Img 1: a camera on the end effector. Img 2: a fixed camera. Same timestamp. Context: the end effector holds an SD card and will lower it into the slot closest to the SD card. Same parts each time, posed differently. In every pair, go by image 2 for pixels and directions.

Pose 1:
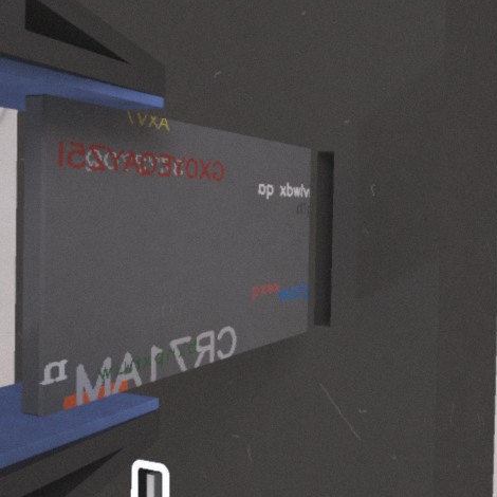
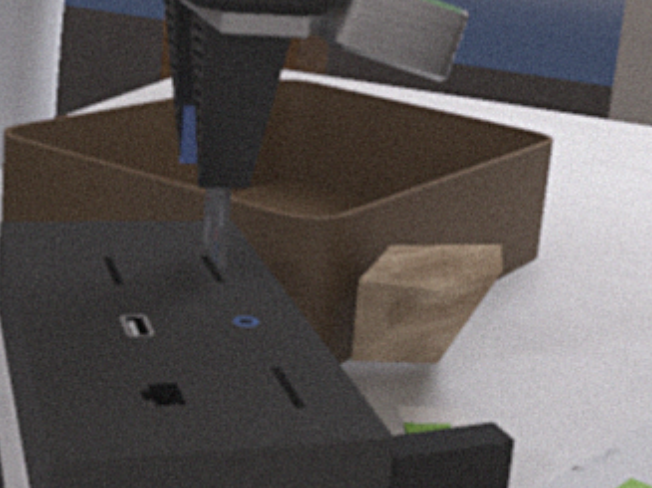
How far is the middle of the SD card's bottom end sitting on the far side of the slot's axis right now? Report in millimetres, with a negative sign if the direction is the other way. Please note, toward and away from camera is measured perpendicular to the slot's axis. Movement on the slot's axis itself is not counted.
0.0
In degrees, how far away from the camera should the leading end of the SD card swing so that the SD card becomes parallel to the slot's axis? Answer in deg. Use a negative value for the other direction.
0
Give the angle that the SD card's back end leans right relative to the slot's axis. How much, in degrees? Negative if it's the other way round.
0
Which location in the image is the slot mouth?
(212, 268)
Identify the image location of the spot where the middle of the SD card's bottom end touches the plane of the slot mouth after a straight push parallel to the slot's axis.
(212, 268)

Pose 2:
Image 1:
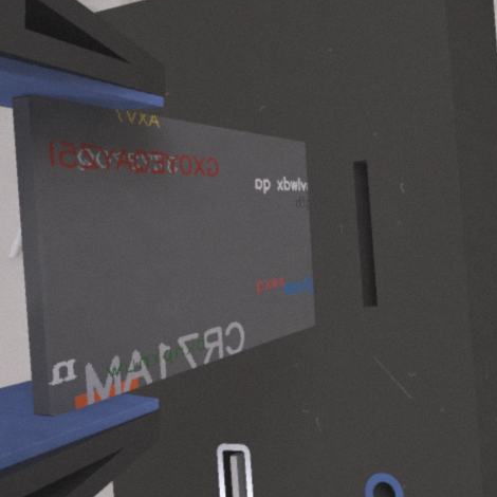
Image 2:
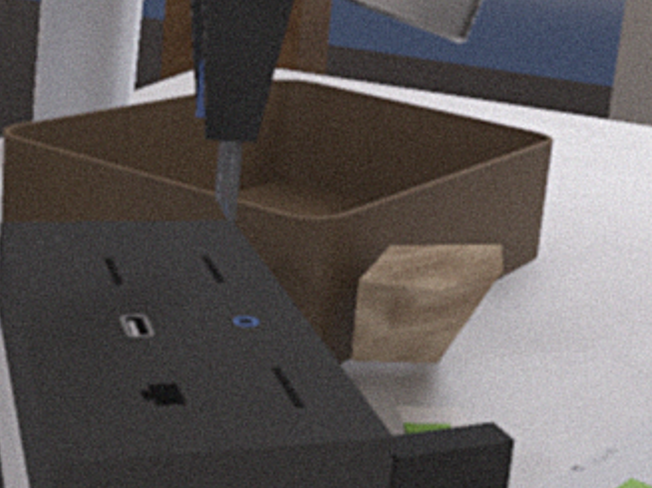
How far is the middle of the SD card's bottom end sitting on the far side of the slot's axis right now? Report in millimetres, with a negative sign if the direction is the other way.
0.7
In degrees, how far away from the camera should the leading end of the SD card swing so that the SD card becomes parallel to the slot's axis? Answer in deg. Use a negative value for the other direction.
-2
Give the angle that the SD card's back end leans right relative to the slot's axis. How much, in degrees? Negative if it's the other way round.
1
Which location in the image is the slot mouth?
(212, 268)
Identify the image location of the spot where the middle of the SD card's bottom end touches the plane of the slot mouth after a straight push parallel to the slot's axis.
(220, 268)

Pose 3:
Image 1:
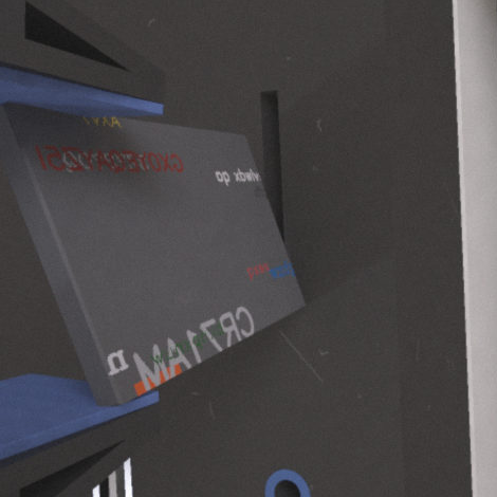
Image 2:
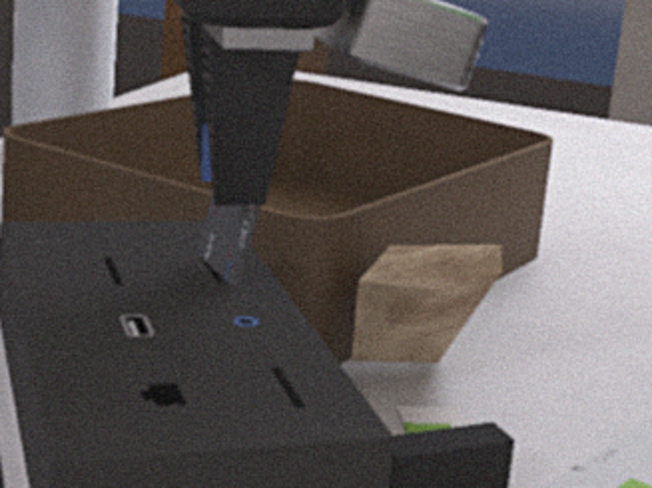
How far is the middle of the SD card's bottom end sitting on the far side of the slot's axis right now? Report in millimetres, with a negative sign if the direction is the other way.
-5.6
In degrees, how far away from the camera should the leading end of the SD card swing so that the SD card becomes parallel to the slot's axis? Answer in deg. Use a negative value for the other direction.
-2
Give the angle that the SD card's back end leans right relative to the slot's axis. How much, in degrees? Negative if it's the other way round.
10
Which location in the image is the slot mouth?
(212, 268)
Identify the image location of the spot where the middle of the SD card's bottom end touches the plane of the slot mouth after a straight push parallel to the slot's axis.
(217, 275)

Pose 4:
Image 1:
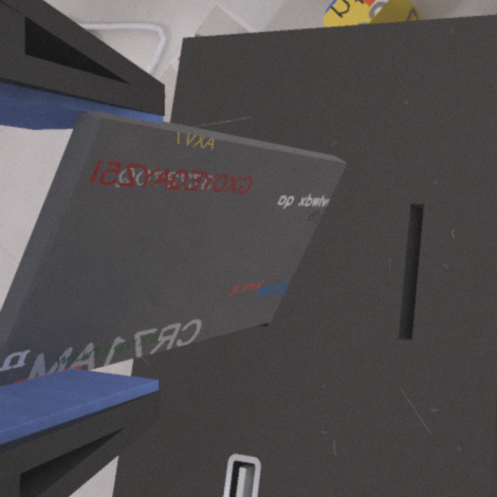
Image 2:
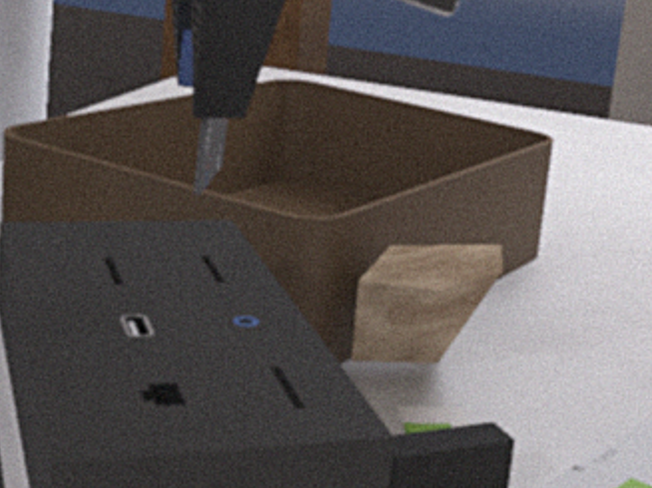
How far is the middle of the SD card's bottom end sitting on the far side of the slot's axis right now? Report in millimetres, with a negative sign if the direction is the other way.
1.4
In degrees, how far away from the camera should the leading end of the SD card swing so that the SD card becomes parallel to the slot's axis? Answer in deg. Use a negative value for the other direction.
-9
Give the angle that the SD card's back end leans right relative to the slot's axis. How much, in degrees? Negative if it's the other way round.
2
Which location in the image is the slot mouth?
(212, 268)
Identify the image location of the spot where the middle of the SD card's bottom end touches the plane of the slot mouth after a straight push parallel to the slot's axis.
(202, 266)
